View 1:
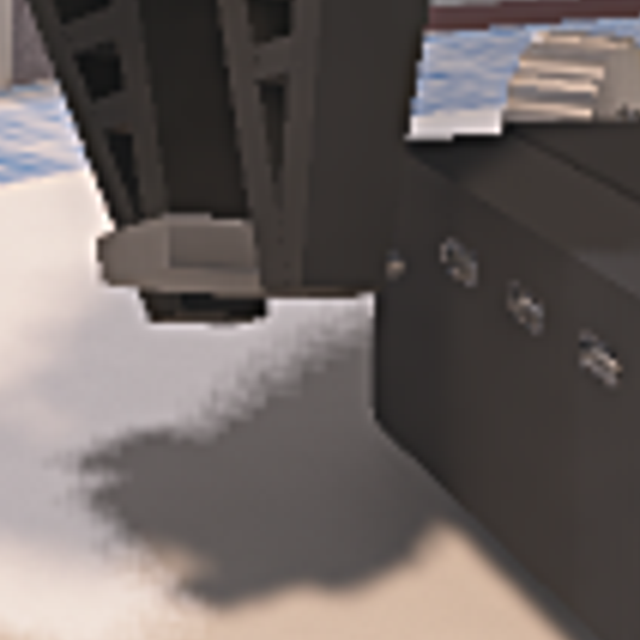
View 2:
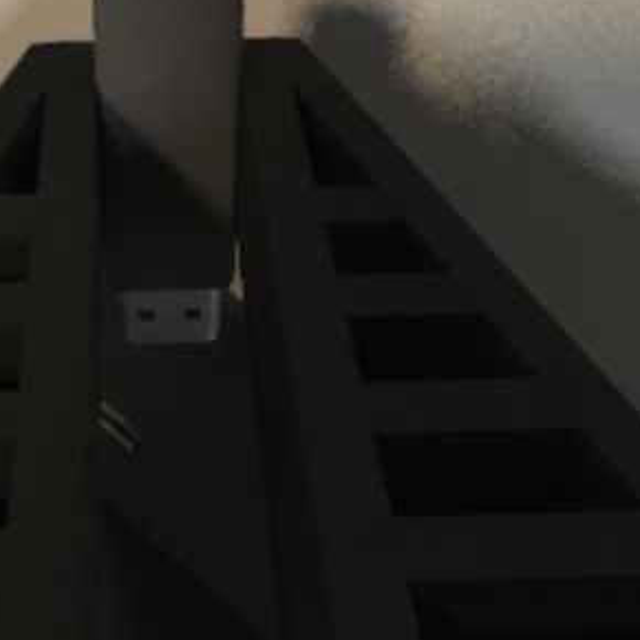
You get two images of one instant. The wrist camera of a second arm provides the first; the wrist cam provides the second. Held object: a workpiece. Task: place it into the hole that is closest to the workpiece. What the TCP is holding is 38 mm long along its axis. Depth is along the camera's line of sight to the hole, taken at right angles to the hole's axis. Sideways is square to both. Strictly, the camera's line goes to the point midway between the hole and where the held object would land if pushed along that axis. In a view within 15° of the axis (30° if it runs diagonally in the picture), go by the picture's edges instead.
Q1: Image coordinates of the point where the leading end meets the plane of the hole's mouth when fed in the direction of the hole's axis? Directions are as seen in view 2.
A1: [100, 411]

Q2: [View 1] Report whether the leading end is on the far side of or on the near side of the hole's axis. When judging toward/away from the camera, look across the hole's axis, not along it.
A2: near side

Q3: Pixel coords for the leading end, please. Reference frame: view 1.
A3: [372, 270]

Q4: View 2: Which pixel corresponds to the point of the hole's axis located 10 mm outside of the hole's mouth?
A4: [173, 343]

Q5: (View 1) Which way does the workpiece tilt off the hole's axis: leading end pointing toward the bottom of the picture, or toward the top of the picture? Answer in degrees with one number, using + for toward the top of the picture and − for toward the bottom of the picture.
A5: -6

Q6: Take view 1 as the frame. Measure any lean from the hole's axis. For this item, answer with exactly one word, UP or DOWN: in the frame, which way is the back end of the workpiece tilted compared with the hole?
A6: UP

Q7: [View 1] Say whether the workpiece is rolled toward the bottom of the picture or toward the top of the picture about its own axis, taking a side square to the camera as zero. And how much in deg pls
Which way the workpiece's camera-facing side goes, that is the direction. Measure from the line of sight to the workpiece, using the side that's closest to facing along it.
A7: Can't tell exactly from this view: somewhere between 32 degrees up and 5 degrees down. I'd look again from closer, or from another side.

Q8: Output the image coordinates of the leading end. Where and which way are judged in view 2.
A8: [169, 334]

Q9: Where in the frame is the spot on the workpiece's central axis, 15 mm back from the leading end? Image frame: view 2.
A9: [168, 189]

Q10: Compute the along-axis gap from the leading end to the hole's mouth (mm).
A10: 10.4

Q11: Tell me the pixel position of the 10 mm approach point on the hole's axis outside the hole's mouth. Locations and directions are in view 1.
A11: [374, 268]

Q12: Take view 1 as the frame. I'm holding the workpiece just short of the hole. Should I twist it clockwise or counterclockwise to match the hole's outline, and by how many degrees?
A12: Clockwise, 25 degrees.

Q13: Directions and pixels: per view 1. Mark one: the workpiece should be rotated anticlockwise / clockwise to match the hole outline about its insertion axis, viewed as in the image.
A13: clockwise

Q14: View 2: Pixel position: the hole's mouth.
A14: [107, 417]

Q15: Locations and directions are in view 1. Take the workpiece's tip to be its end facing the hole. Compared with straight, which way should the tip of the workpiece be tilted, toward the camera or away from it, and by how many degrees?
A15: Toward the camera, 34°

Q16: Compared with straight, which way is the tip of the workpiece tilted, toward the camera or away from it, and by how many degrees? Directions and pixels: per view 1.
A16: Away from the camera, 34°

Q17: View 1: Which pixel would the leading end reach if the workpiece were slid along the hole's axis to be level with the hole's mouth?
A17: [463, 263]

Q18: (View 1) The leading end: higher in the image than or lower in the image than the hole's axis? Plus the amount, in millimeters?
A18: 0.2 mm lower

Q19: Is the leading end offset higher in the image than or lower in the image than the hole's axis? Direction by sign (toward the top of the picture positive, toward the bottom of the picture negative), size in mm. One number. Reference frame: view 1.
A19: -0.2

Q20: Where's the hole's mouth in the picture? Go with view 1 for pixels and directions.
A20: [460, 261]

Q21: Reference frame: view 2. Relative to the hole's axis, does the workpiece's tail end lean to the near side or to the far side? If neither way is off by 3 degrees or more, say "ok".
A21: near side
